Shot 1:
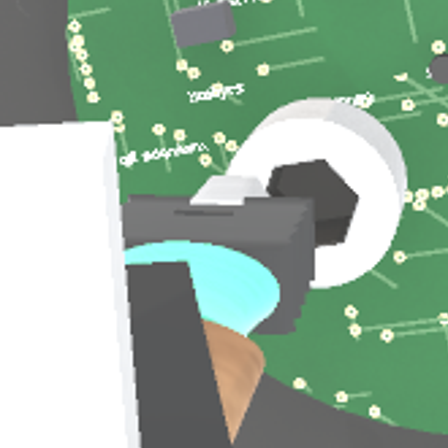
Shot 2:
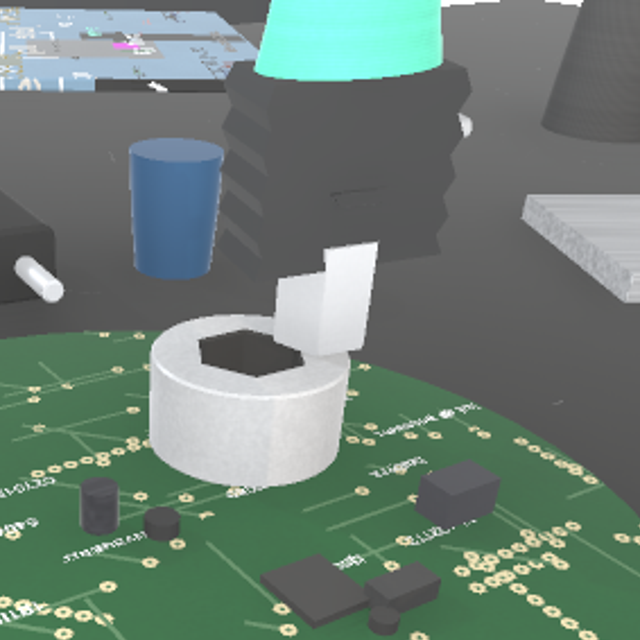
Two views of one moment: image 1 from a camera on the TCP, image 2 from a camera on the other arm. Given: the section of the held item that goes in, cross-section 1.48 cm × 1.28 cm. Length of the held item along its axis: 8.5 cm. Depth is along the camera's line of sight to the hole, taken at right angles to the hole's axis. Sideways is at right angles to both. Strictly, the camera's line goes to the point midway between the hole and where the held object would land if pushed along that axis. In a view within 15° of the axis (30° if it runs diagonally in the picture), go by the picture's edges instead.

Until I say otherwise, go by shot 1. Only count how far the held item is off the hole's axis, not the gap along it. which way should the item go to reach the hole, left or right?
right
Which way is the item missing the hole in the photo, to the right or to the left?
It's missing it to the left.
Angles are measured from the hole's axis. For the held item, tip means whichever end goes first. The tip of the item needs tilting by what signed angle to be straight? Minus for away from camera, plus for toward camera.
+4°
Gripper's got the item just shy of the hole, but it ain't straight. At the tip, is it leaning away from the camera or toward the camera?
Away
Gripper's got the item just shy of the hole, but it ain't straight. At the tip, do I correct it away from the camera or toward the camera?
Toward
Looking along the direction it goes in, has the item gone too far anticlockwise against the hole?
No
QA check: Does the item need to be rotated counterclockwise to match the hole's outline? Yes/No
Yes
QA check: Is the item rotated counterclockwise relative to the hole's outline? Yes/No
No
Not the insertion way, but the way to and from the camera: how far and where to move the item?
7.5 mm closer to the camera
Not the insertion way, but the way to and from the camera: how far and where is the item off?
7.5 mm too far from the camera
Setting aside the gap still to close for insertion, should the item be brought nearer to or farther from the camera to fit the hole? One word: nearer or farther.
nearer
